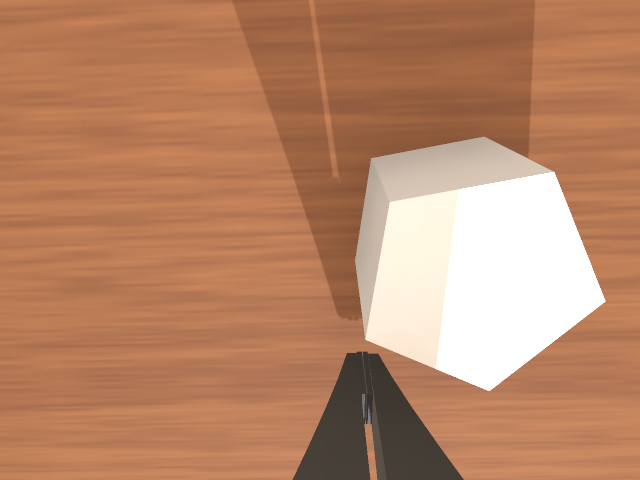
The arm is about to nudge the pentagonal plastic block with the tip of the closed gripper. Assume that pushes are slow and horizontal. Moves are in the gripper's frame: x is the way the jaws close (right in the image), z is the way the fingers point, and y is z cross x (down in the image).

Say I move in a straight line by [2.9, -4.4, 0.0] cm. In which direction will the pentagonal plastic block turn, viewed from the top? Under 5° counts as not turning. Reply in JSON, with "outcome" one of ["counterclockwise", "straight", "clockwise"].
{"outcome": "counterclockwise"}
